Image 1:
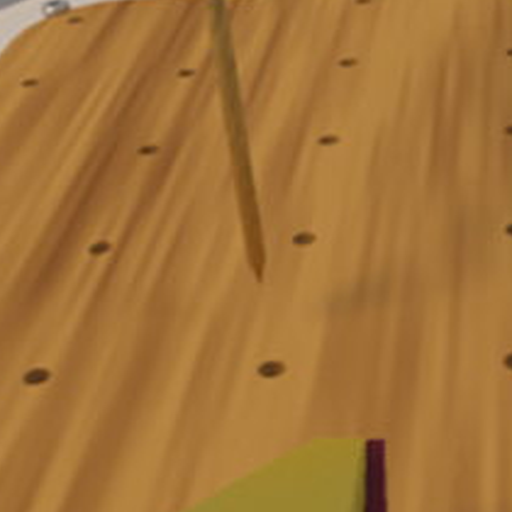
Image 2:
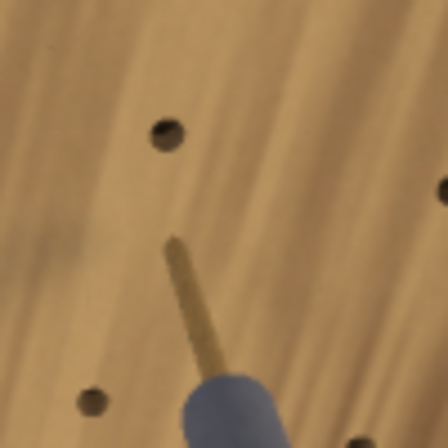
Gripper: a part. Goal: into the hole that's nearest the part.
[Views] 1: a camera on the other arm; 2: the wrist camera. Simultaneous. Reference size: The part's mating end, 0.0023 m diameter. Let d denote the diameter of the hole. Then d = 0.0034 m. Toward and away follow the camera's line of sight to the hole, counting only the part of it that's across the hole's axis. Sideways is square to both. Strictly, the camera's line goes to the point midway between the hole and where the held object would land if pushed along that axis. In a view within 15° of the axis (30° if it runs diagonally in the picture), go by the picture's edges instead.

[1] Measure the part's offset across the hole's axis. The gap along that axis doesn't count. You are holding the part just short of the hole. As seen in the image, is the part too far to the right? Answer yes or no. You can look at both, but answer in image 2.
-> No
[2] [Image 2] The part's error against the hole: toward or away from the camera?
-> Away
